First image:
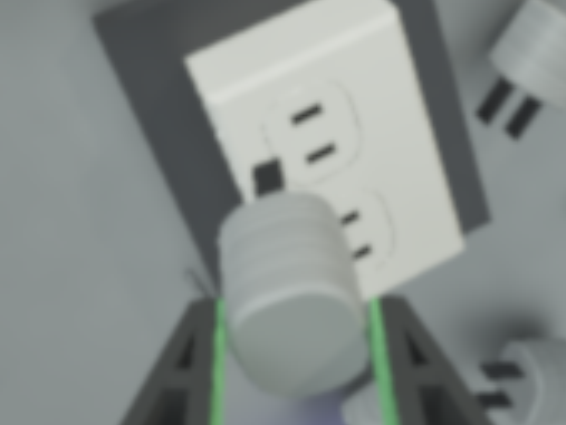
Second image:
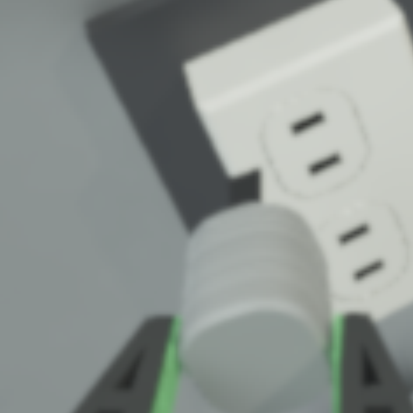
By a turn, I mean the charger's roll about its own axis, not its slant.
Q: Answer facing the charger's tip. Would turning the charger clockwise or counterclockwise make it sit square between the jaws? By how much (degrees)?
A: 19° counterclockwise
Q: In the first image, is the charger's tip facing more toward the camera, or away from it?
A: Away
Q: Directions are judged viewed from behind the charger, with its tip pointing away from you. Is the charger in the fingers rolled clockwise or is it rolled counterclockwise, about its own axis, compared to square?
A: Counterclockwise
